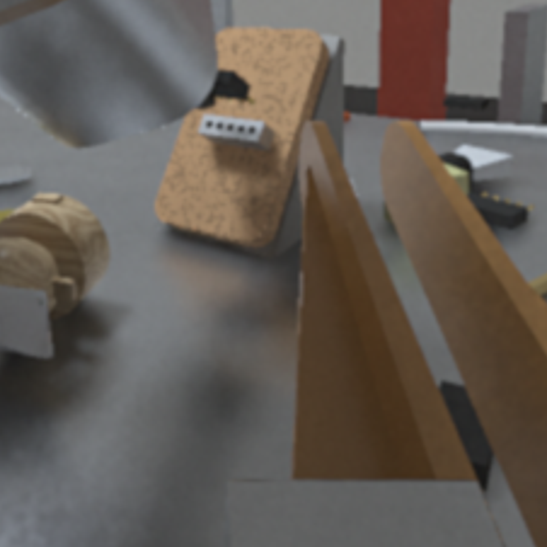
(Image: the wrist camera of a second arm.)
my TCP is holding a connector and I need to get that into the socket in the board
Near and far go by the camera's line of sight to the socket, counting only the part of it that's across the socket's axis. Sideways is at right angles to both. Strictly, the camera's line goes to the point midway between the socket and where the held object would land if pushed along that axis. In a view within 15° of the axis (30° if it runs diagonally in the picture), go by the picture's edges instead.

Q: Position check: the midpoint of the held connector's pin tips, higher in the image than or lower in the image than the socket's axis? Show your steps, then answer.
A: Leading end at [231, 99], socket at [230, 127]
Gap along the axis ≈ 7.5 mm
Pushed straight in, it lands at [240, 107]
Its miss has a component of 21.3 px up in the image
Scale that way ≈ 2.53 px/mm
Offset = 21.3 / 2.53 = 8.4 mm
Answer: higher
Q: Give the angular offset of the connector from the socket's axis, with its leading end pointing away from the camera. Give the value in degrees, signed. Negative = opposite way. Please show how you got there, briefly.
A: If it were straight, the connector would be seen about 39° from end-on
It's seen about 38° from end-on
Its tail end leans 39 - 38 = 1° closer to the camera, so its leading end points farther from the camera
Answer: 1
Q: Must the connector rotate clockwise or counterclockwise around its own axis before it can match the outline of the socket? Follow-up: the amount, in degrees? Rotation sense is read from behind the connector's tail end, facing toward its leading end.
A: 1° counterclockwise
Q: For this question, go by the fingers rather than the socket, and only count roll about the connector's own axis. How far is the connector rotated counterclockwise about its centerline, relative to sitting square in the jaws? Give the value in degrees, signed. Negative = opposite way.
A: -29
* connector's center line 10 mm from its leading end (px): [218, 89]
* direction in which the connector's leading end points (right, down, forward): [0.53, 0.38, 0.76]
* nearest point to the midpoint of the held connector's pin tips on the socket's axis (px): [220, 119]
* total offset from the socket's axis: 8.8 mm
